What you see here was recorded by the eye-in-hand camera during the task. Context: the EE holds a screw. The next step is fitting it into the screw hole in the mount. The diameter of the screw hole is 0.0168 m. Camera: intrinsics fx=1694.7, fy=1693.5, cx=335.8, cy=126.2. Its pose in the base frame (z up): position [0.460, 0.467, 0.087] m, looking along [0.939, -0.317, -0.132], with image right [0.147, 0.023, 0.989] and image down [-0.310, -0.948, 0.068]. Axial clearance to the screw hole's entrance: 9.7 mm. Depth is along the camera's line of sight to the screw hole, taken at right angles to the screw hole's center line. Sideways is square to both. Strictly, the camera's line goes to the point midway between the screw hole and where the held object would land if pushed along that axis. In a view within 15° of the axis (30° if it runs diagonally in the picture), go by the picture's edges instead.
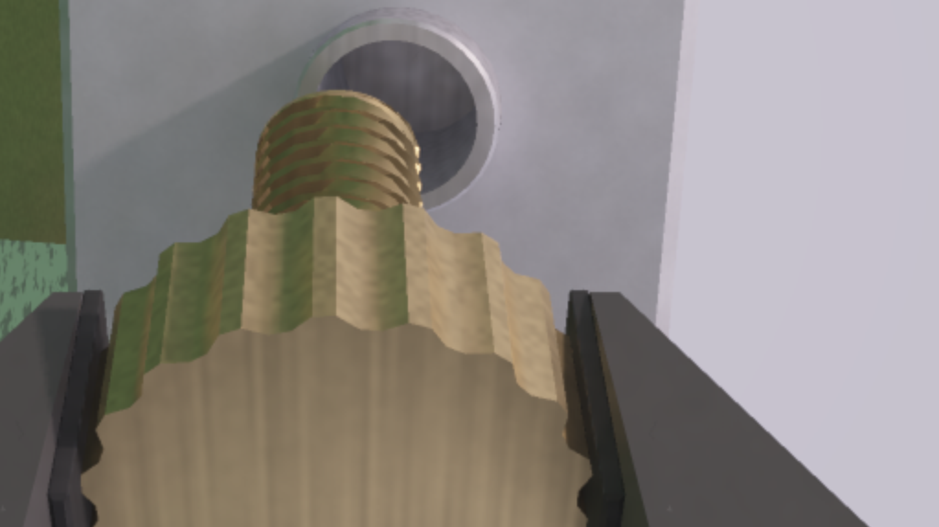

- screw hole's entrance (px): (394, 120)
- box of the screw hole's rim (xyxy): [312, 40, 477, 198]
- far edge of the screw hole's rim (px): (364, 191)
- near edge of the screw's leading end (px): (364, 95)
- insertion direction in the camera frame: [0.15, -0.31, 0.94]
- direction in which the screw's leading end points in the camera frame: [0.00, -0.59, 0.81]
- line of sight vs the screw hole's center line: 19.1 degrees
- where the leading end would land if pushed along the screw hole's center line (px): (350, 121)
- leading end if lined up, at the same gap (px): (382, 151)
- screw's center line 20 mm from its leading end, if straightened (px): (301, 229)

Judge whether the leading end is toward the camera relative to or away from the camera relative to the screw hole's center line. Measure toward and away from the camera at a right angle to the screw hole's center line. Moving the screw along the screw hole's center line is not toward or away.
away

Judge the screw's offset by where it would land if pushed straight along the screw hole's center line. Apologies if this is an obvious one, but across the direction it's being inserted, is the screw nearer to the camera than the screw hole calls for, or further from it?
further

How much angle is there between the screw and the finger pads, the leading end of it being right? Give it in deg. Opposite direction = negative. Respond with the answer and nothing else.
0.0

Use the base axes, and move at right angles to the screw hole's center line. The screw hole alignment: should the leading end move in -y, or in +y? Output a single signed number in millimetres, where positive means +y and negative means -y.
0.5

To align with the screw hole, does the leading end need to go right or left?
right

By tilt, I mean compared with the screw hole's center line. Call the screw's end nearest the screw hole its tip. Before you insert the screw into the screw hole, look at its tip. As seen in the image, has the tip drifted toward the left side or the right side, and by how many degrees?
The left side, 13.9 degrees

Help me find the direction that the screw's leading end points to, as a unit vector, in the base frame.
[0.94, 0.30, -0.15]

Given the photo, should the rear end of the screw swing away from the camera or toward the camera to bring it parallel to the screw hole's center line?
toward

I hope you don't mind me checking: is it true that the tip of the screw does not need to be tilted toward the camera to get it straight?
Yes

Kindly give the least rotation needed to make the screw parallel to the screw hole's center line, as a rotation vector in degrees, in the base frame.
[0, -9, -18]
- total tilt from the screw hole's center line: 19.6 degrees
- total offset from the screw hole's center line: 4.5 mm
